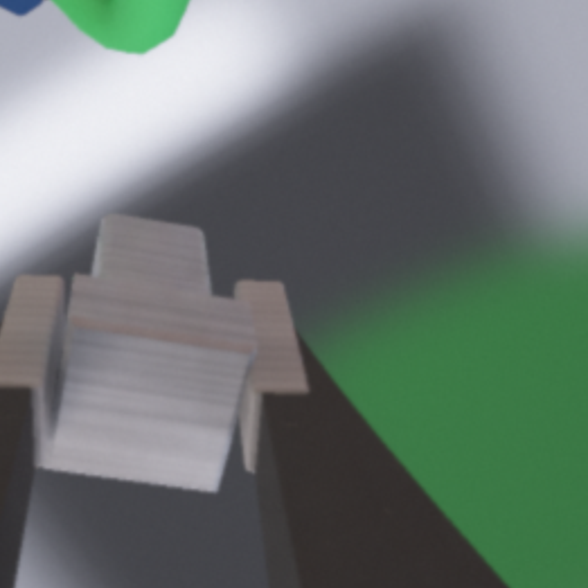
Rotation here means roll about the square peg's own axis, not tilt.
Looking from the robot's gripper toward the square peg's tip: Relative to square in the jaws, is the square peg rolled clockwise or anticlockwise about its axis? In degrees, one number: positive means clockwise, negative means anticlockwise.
9

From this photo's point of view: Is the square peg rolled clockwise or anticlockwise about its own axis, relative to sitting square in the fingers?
Clockwise

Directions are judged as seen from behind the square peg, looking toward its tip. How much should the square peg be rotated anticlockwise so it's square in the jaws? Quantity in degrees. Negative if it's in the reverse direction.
9

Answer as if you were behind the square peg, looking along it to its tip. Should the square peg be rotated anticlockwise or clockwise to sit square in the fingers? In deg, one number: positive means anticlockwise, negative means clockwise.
9
